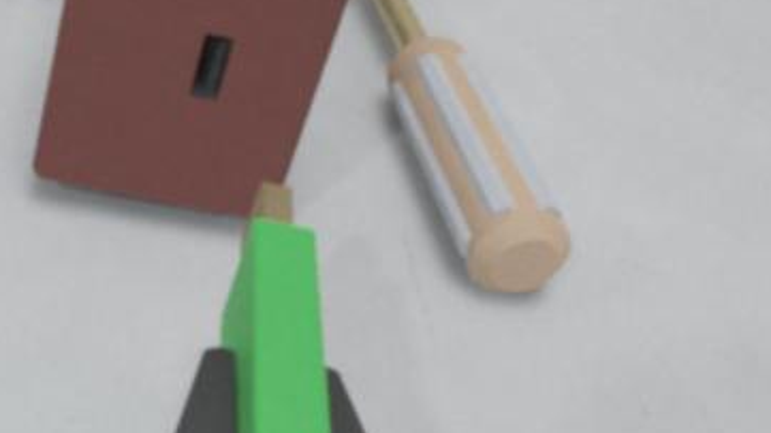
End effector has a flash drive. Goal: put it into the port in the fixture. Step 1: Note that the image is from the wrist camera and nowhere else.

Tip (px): [265, 216]
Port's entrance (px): [211, 67]
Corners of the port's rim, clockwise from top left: [205, 32], [235, 38], [216, 101], [188, 95]
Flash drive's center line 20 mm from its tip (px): [267, 316]
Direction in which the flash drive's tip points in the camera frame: [0.05, -0.54, 0.84]
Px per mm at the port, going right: 6.1
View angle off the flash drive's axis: 39°
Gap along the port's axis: 0.0331 m
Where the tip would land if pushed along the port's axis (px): [256, 87]
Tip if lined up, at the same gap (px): [212, 194]
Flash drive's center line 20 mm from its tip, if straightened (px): [272, 317]
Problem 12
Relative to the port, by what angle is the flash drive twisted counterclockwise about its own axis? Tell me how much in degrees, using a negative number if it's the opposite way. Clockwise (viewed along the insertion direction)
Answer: 0
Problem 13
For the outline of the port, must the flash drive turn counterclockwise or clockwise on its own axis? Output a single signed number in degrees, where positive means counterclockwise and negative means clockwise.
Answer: 0
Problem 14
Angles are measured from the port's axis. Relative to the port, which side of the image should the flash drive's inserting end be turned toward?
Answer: Left
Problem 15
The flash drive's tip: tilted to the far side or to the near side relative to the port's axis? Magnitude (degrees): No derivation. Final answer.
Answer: Far side, 1°
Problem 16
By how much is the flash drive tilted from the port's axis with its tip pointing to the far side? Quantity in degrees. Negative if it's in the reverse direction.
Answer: 1
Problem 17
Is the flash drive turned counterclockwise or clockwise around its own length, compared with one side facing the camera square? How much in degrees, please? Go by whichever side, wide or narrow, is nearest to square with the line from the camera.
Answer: Clockwise, 16°
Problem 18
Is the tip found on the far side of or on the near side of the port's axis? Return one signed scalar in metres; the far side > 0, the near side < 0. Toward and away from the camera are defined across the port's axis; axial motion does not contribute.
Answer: 0.0043
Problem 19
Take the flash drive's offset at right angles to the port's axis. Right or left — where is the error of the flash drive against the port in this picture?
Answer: Right
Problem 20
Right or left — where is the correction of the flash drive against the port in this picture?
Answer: Left
